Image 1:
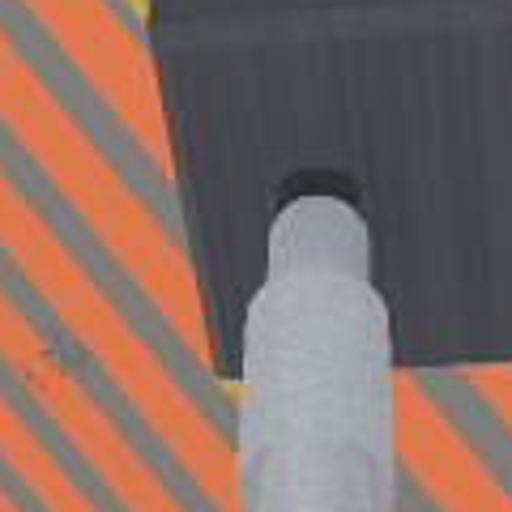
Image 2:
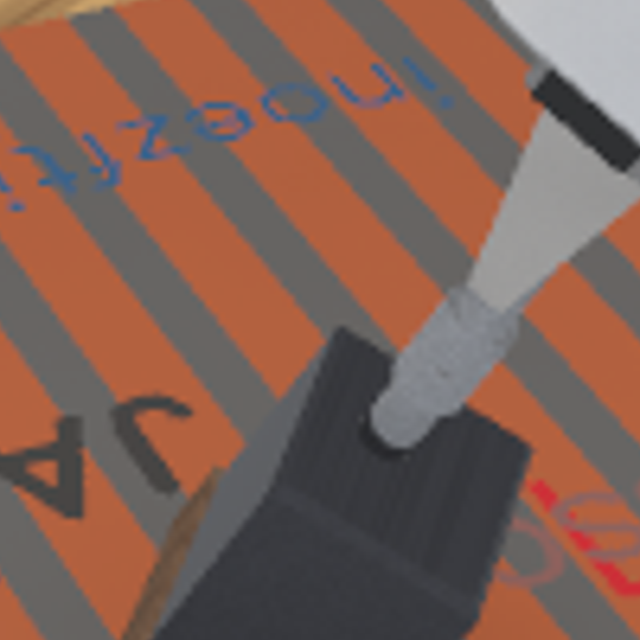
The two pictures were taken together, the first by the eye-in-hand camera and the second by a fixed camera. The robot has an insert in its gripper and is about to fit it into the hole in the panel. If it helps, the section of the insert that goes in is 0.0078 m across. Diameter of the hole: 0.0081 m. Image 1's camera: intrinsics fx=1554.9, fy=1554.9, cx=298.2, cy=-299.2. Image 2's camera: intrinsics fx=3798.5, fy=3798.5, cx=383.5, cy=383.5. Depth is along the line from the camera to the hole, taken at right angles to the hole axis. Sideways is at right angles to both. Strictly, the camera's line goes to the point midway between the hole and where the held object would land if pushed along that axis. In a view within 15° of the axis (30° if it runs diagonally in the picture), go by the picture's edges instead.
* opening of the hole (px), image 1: (319,206)
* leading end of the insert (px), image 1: (319,227)
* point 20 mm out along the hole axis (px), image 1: (316,418)
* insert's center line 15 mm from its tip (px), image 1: (316,385)
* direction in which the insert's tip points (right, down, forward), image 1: [0.02, -0.44, 0.90]
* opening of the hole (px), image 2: (383,438)
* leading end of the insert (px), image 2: (392,428)
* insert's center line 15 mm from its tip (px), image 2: (449,356)
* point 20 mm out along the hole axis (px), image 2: (460,343)
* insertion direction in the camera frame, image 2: [-0.50, 0.63, 0.60]
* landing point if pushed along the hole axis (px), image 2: (383,438)
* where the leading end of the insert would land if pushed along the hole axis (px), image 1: (319,206)

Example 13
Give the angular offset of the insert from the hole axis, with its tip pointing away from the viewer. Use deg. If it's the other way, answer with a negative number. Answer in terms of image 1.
0
